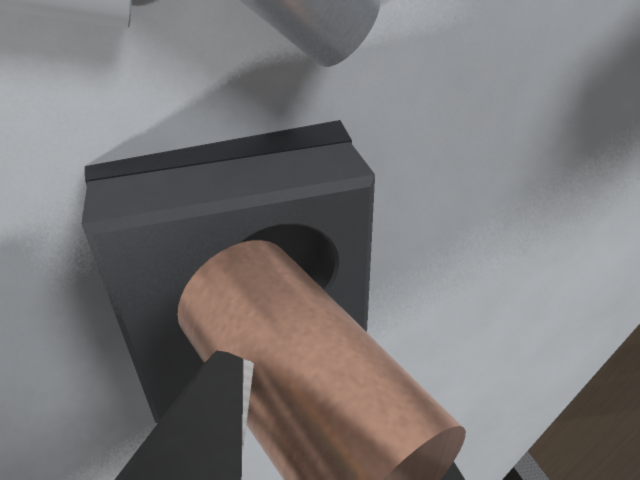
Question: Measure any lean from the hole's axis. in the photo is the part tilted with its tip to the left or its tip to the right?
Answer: left

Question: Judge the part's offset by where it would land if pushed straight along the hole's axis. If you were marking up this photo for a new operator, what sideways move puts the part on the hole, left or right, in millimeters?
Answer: Right, 10.7 mm

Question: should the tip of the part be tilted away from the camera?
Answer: yes

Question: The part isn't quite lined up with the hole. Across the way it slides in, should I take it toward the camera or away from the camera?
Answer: away

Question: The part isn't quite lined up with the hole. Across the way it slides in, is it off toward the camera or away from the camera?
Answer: toward

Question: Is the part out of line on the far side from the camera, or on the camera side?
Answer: On the camera side, 11.2 mm.
